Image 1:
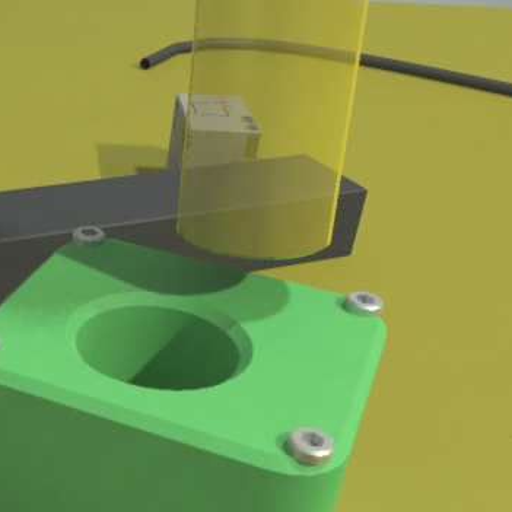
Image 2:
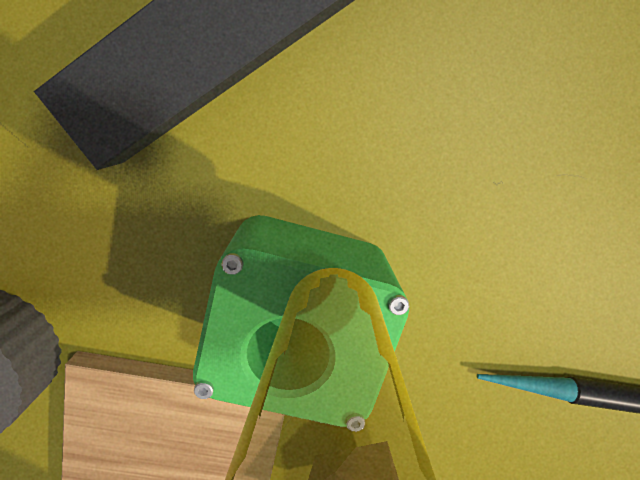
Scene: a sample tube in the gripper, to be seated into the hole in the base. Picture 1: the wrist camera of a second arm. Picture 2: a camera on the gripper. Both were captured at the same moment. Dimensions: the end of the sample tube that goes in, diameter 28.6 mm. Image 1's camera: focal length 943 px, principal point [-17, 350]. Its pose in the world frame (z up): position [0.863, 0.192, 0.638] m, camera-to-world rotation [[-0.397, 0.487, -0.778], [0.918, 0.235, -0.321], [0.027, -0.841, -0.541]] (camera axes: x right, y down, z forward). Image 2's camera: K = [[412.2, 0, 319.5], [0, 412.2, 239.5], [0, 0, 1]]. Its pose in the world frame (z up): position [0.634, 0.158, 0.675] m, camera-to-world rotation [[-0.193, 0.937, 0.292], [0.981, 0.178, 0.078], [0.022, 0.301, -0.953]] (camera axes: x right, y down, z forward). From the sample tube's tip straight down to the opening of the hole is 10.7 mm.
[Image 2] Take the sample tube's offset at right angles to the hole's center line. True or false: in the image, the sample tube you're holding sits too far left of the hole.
False
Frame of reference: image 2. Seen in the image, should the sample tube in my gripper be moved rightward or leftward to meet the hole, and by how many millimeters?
Leftward, 14.8 mm
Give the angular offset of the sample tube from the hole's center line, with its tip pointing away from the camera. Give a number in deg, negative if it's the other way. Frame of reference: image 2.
7.8
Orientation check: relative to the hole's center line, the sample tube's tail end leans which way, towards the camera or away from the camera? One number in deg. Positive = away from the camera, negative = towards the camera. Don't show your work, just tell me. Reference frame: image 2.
-7.8
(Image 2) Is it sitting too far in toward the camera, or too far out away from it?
Too far in toward the camera
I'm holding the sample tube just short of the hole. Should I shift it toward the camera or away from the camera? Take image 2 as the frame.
I should shift it away from the camera.
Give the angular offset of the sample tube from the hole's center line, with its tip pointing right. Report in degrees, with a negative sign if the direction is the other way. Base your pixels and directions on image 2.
3.4
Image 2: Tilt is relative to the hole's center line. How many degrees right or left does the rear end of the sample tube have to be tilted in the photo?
3.4° right.
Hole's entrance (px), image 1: [158, 337]
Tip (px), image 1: [251, 237]
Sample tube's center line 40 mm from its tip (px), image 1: [278, 18]
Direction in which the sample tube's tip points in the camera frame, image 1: [0.00, 0.91, 0.41]
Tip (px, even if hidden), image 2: [333, 311]
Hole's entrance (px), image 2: [288, 358]
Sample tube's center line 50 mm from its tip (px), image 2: [331, 400]
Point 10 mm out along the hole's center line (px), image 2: [286, 375]
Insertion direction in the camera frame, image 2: [-0.02, -0.30, 0.95]
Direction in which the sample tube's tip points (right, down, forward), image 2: [0.04, -0.17, 0.99]
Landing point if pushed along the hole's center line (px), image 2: [331, 297]
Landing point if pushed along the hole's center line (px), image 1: [242, 286]
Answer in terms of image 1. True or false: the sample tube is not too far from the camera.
False
